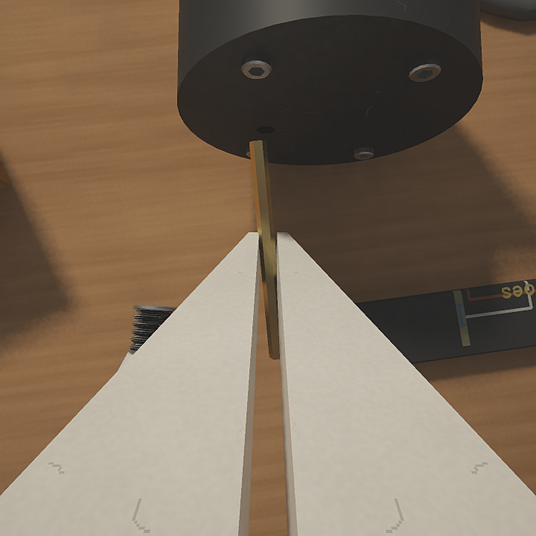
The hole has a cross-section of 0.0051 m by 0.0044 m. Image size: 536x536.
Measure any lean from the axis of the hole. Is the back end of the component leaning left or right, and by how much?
Right, 5°

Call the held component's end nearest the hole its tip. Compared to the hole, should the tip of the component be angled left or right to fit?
Right.

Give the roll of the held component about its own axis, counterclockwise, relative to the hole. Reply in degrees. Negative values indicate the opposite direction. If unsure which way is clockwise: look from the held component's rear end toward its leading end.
2

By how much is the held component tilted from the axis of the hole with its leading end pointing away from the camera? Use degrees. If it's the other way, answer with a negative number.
-17

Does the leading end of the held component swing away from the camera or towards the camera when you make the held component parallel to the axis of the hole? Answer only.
Away

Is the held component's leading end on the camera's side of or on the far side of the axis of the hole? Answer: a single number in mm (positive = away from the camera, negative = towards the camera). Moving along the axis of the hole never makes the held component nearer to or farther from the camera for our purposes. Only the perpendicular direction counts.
-1.4

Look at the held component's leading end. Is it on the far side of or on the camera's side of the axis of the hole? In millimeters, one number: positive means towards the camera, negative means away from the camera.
1.4

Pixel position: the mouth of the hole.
[265, 130]

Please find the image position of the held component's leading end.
[257, 140]

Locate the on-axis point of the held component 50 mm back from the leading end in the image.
[274, 323]

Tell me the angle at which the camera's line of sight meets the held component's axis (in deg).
84°

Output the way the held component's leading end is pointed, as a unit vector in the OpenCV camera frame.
[-0.09, -0.97, -0.21]

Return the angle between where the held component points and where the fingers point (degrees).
78°

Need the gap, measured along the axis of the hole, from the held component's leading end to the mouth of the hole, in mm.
3.4 mm

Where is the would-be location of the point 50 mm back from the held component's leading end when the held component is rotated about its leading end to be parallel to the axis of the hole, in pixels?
[257, 336]

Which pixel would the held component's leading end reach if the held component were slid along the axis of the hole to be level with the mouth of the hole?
[257, 127]

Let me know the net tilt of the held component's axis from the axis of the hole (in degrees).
18°
